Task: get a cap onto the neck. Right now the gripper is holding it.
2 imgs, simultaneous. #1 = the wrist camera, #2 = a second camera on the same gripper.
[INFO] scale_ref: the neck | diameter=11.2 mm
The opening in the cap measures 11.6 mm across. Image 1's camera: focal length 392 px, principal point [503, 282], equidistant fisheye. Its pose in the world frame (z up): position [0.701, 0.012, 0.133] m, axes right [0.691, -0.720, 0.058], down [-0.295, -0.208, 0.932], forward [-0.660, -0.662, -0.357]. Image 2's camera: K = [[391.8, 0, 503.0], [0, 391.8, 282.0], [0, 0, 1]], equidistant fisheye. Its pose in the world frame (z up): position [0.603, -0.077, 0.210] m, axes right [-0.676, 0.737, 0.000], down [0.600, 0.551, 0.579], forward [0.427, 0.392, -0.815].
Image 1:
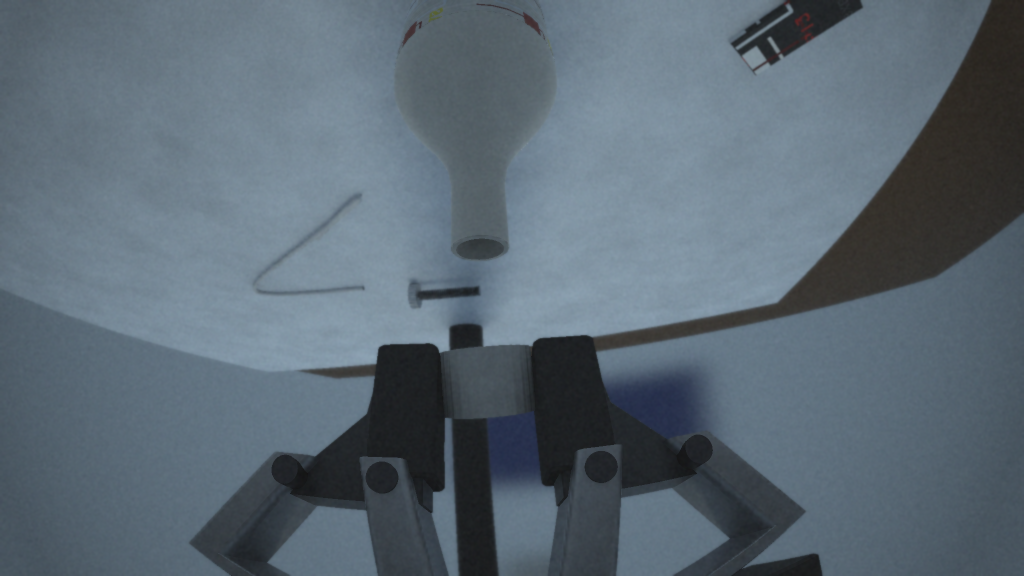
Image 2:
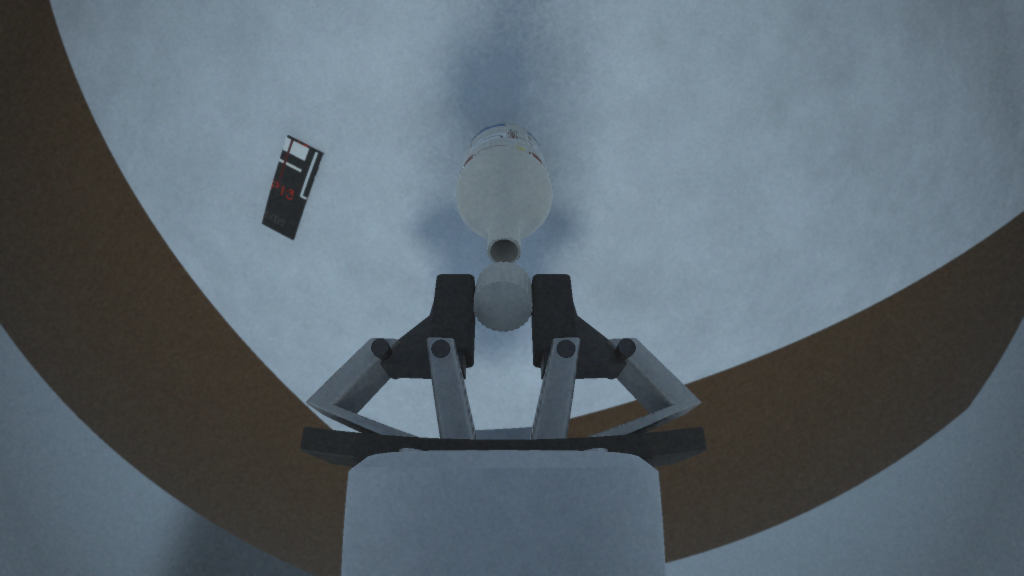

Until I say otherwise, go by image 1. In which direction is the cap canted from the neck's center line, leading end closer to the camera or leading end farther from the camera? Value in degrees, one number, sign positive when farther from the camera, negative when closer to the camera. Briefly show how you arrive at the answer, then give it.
If it were straight, the cap would be seen about 79° from end-on
It's seen about 85° from end-on
Its rear end leans 85 - 79 = 6° farther from the camera, so its leading end points closer to the camera
Final answer: -6

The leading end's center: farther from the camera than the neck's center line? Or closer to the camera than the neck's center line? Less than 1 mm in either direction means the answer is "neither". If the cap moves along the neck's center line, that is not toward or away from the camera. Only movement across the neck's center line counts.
neither

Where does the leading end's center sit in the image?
[484, 350]

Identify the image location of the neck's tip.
[480, 249]

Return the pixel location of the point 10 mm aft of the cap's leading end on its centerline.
[489, 407]

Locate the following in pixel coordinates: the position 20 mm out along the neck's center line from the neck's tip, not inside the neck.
[484, 354]

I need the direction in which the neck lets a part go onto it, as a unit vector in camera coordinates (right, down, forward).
[-0.06, -0.93, 0.36]

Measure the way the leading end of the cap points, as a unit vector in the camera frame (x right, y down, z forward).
[-0.09, -0.96, 0.25]

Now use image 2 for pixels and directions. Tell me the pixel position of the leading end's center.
[504, 286]

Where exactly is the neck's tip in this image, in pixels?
[504, 251]

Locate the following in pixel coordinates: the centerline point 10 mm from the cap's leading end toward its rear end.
[502, 305]

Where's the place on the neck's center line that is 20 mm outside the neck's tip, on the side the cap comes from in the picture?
[504, 288]

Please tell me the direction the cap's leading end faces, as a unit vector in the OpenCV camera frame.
[0.03, -0.48, 0.87]

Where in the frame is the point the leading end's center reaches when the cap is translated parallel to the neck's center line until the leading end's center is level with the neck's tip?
[503, 251]

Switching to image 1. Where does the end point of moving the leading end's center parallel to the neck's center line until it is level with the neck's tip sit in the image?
[480, 249]

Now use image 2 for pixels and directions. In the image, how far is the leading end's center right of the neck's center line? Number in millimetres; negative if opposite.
-0.1

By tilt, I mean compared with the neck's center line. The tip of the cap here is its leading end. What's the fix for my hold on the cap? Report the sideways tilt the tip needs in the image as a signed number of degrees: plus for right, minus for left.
-2°
